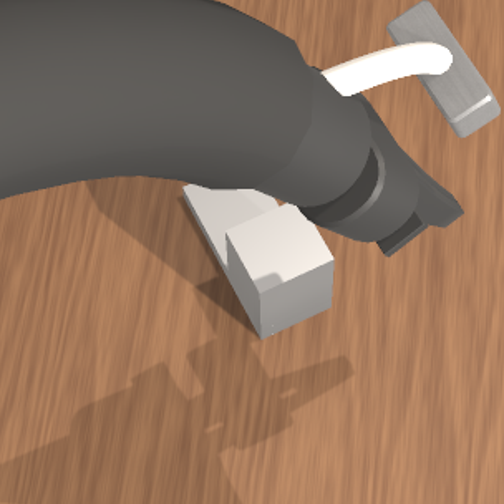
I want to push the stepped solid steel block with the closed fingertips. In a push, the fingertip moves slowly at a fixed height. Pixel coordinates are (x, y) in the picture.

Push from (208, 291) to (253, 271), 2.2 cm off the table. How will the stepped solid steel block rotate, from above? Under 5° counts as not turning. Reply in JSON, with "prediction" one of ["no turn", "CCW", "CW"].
{"prediction": "no turn"}
